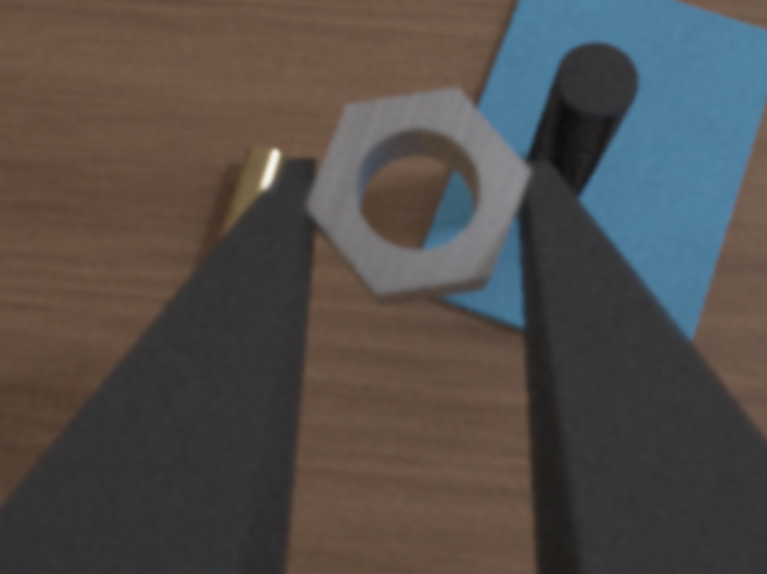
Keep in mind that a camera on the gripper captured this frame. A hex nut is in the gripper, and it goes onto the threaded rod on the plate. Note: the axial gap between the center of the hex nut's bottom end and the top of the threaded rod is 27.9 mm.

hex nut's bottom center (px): [416, 211]
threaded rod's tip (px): [598, 78]
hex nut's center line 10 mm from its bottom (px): [417, 189]
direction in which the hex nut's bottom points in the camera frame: [0.03, 0.20, 0.98]
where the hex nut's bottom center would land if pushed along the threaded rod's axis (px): [413, 272]
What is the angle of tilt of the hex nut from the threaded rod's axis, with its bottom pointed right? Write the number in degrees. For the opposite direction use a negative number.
-1
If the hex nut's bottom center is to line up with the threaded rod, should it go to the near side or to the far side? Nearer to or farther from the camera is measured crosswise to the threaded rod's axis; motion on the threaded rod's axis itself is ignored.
far side
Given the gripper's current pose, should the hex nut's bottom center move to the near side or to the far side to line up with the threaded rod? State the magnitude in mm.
far side, 34.5 mm
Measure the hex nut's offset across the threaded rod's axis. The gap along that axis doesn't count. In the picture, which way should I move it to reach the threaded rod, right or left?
right
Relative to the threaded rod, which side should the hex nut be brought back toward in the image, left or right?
Right
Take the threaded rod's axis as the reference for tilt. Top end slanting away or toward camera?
toward
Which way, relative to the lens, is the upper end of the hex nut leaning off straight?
Toward the lens
